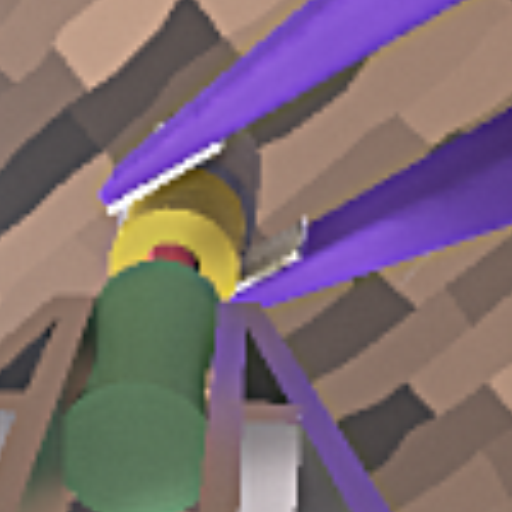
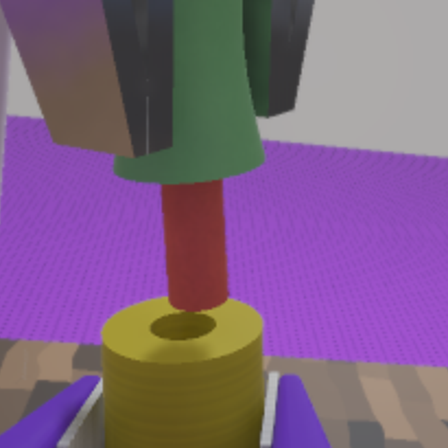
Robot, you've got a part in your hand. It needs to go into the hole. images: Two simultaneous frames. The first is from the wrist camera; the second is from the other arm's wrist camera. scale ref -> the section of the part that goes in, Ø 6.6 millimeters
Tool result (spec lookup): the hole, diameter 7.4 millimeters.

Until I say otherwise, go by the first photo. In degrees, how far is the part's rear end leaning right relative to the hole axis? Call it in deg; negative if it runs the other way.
2

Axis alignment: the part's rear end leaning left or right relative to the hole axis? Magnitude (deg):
2° right

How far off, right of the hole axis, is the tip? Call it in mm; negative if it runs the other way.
-0.7

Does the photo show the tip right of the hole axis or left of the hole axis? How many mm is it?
0.7 mm left

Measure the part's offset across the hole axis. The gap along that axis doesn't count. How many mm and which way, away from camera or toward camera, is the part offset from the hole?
2.3 mm toward the camera.

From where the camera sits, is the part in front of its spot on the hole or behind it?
in front

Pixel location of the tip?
(170, 263)

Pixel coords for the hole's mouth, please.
(173, 269)

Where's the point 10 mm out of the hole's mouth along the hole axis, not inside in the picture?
(164, 302)

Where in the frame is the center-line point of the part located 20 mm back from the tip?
(156, 339)

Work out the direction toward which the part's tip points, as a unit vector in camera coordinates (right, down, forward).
[0.01, -0.27, 0.96]

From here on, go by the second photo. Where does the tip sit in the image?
(199, 299)

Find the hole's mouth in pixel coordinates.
(183, 325)

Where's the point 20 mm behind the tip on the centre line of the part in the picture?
(187, 120)

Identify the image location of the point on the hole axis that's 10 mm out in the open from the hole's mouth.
(181, 238)

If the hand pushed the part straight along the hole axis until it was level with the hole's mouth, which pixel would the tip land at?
(199, 330)

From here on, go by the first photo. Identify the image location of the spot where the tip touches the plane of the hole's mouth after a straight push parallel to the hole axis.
(173, 252)
